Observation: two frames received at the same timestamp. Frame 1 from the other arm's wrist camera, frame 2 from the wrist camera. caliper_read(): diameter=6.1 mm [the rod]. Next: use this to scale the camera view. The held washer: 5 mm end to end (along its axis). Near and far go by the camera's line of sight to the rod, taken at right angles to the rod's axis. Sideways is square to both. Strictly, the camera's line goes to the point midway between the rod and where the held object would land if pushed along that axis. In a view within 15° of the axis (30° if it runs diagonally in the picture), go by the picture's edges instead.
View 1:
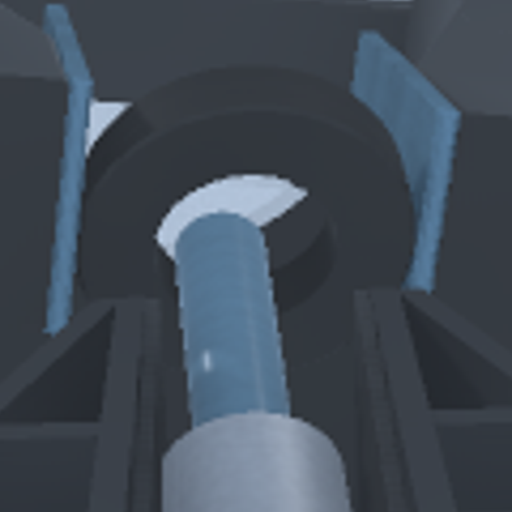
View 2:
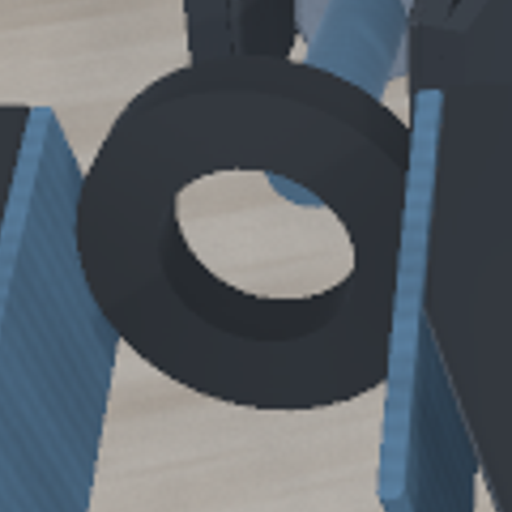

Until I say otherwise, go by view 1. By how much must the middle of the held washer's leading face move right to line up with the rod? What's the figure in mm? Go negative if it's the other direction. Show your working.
Leading end at [245, 250], rod at [219, 248]
Gap along the axis ≈ 2.6 mm
Pushed straight on, it lands at [249, 274]
Its miss has a component of 25.7 px right
Scale that way ≈ 14.71 px/mm
Offset = 25.7 / 14.71 = 1.7 mm
So: -1.7

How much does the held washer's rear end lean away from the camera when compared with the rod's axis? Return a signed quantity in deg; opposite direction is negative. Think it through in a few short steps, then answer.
Leading end at [245, 250]
10 mm back along its center line: [233, 166]
If it were straight, that would be at [233, 166]
The difference has a component of 0.1 px towards the camera
At about 11.17 px/mm, that's 0.1 / 11.17 = 0.0 mm
Its rear end leans asin(0.0 / 10) = 0° that way
So: 0

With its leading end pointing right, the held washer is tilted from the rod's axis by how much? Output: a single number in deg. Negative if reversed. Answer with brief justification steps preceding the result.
Leading end at [245, 250]
10 mm back along its center line: [233, 166]
If it were straight, that would be at [233, 166]
The difference has a component of 0.8 px left
At about 13.8 px/mm, that's 0.8 / 13.8 = 0.1 mm
Its rear end leans asin(0.1 / 10) = 1° that way, so its leading end points right
So: 1

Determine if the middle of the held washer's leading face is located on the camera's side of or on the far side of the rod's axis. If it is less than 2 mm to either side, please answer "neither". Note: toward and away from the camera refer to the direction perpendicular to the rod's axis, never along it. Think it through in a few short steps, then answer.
View 1: leading end at [245, 250], rod at [219, 248]
View 2: leading end at [271, 216], rod at [308, 167]
Let g be the gap along the axis, d the offset away from view 1's camera, and s the offset to the right in view 1
s ≈ 1.7 mm
In view 1 it looks -0.4 mm out along the axis: 0.62 g - 0.79 d + 0.01 s = -0.4
In view 2 it looks 3.9 mm out along the axis: 0.53 g + 0.83 d + 0.18 s = 3.9
Solving: g = 2.7 mm, d = 2.6 mm
So: far side
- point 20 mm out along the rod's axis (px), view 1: [198, 83]
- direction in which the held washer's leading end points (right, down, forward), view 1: [0.03, 0.67, -0.74]
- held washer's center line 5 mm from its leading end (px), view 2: [256, 257]
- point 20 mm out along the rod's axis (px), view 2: [244, 338]
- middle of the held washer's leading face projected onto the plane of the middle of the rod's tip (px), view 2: [279, 195]
